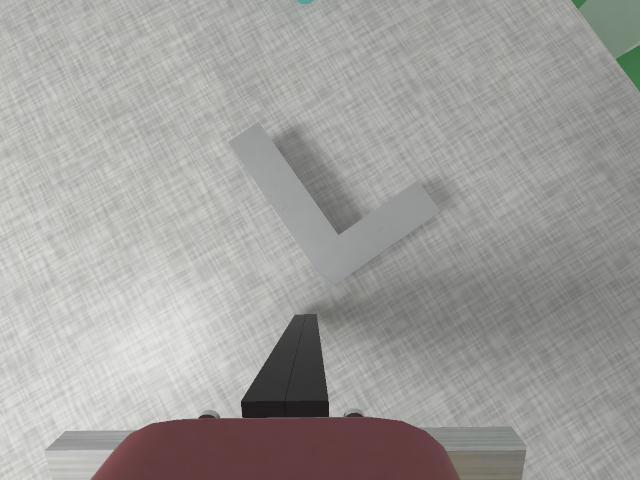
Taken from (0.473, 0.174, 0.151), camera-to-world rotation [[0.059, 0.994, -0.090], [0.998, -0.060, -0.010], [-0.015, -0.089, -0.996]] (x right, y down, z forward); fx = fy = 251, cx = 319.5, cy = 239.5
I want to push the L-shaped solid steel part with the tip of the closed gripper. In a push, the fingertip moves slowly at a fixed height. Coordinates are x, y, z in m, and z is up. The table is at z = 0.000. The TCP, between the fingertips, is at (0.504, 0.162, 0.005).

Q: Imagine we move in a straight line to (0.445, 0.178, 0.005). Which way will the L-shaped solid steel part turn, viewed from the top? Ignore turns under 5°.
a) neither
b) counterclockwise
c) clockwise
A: b

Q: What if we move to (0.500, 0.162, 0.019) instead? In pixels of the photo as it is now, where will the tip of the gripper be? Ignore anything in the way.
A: (303, 316)
